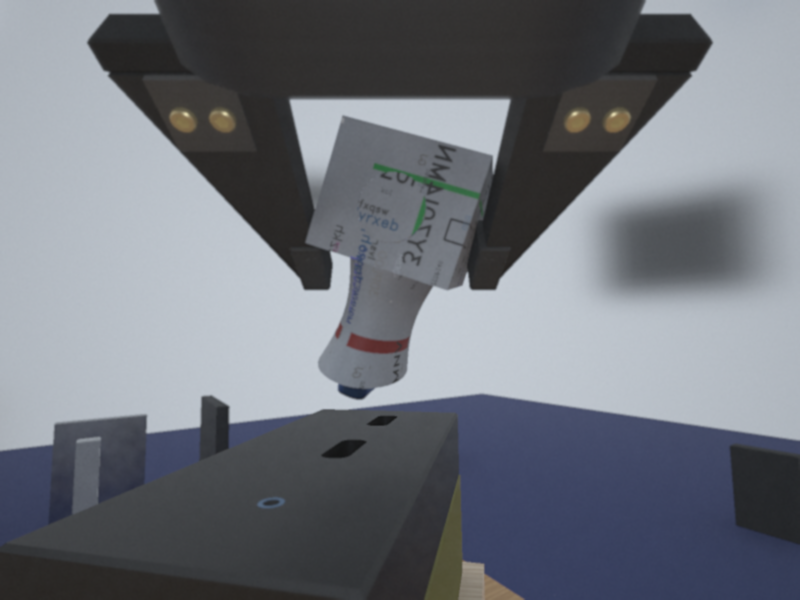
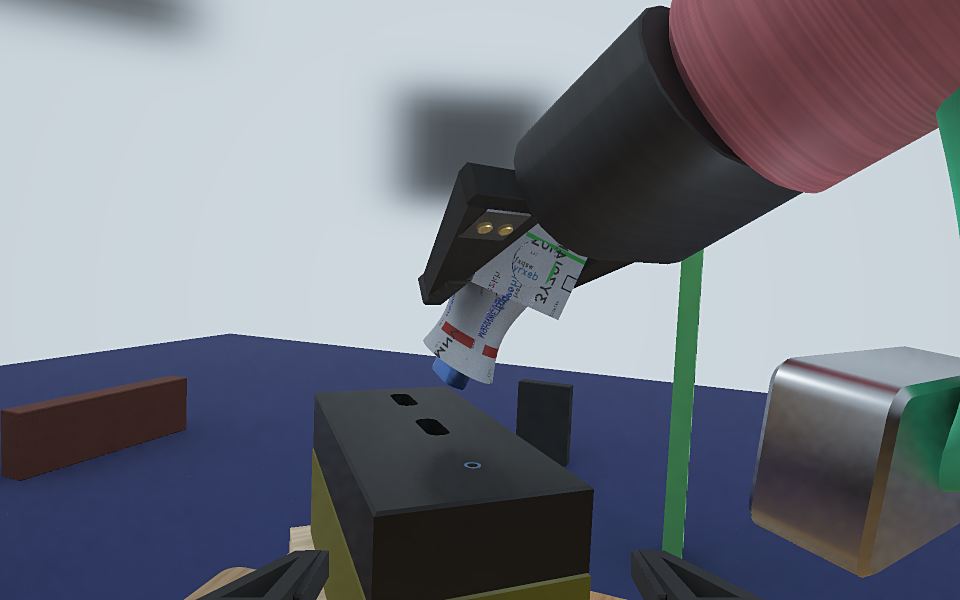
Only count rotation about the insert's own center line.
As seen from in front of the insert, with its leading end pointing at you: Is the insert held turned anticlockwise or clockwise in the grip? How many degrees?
anticlockwise, 13°
